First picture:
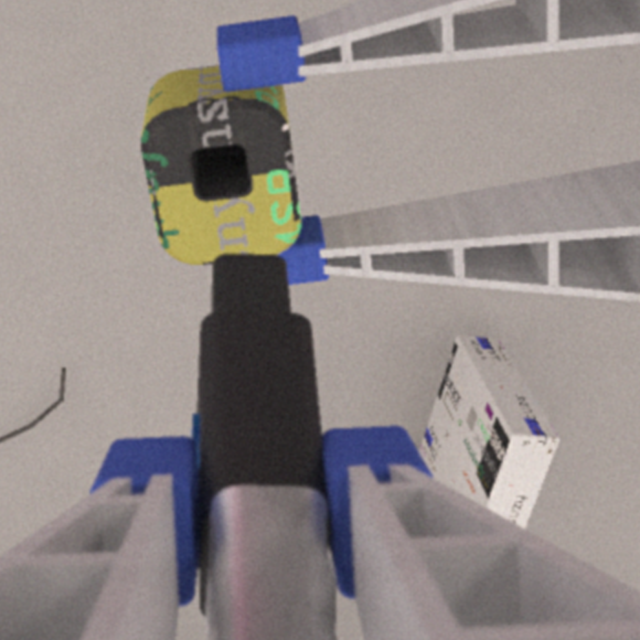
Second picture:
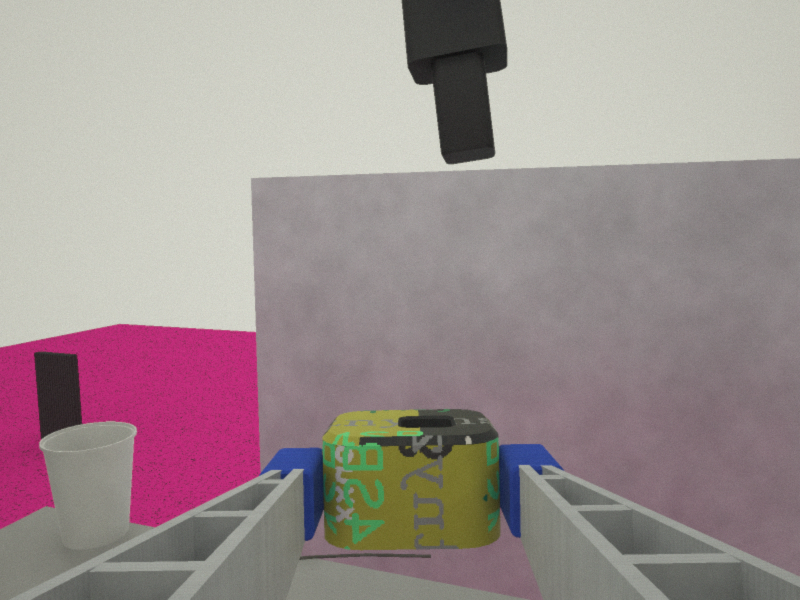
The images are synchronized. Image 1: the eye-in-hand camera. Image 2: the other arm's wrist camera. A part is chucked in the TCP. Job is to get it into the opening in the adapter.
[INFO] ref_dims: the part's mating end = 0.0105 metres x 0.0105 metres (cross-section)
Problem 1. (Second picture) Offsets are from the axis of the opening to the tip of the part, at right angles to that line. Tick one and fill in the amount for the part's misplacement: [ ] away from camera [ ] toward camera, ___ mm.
Toward camera, 5 mm
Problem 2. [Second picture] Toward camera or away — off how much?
5 mm toward the camera.
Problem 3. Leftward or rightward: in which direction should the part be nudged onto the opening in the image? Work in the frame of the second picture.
Leftward
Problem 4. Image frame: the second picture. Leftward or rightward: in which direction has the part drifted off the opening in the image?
Rightward
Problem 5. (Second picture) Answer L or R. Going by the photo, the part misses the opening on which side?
R
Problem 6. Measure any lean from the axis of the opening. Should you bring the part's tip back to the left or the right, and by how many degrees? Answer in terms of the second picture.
The left, 5°
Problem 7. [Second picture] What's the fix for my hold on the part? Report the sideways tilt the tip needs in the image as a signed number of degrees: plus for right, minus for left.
-5°
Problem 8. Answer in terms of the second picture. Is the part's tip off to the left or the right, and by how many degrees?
The right, 5°
